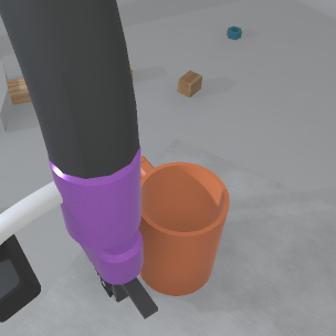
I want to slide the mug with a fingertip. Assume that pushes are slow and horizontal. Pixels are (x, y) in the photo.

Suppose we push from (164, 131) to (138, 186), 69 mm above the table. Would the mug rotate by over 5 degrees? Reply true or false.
true
